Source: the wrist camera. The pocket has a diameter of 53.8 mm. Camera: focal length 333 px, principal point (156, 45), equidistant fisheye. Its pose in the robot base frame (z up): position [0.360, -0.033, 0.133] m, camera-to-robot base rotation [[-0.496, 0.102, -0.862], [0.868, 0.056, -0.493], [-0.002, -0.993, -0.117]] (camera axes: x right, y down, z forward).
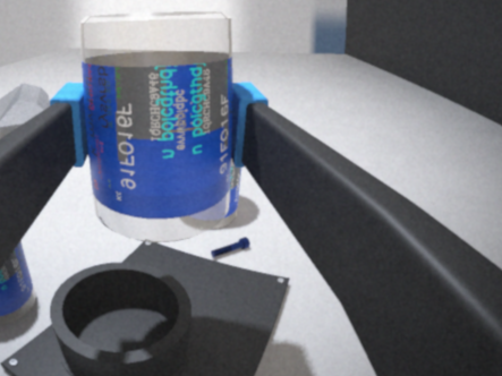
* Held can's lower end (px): (161, 206)
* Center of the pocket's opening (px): (120, 306)
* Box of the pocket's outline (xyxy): [62, 269, 178, 352]
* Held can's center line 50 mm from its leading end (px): (157, 80)
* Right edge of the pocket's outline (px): (178, 304)
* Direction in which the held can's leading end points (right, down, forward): [0.03, 1.00, 0.06]

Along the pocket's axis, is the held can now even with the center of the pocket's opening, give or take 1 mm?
No
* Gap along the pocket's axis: 57 mm
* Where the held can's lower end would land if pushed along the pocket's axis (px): (160, 298)
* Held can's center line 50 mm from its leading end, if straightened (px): (162, 82)

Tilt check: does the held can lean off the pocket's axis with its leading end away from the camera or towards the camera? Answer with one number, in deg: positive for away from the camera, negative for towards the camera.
-3

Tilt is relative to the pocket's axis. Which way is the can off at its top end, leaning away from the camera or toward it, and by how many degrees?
Away from the camera, 3°

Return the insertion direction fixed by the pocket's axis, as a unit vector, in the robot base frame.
[0.00, 0.00, -1.00]

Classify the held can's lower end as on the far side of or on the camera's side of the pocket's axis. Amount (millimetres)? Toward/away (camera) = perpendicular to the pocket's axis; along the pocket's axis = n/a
Far side, 5 mm

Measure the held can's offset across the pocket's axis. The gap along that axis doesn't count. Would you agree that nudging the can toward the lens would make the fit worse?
No

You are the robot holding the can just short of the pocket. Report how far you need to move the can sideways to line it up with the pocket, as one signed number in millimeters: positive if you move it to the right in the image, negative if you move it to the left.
-19 mm

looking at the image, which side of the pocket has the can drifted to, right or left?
right

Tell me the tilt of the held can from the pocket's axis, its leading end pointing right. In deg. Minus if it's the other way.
1

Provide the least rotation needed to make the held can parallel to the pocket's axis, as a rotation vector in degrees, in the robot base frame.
[-3, 2, 0]

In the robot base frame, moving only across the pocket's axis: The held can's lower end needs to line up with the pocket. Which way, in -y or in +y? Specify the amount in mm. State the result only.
-y, 13 mm
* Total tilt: 4 degrees
